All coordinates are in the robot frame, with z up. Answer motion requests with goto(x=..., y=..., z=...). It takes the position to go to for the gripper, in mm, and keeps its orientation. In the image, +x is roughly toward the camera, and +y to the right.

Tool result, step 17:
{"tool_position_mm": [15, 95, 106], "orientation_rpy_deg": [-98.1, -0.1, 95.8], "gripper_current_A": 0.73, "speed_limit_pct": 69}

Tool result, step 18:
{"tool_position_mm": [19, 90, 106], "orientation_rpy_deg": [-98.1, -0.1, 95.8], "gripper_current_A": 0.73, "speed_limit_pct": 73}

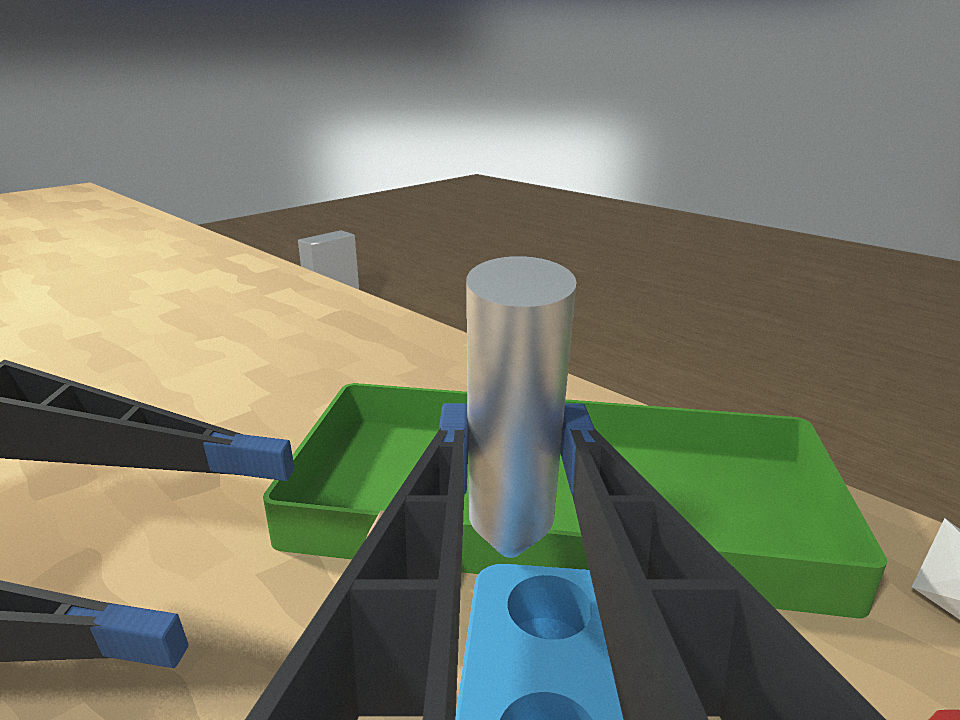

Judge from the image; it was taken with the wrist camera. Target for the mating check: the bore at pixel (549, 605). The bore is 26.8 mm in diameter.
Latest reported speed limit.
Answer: 73%
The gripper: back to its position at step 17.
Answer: goto(x=15, y=95, z=106)
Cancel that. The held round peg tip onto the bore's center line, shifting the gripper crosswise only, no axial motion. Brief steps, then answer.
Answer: Now at [19, 90, 106]
Move by [8, 13, 0]
x: 19 + 8 = 27
y: 90 + 13 = 103
z: 106 + 0 = 106
=> goto(x=27, y=103, z=106)
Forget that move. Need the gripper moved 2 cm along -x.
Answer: goto(x=-1, y=90, z=106)
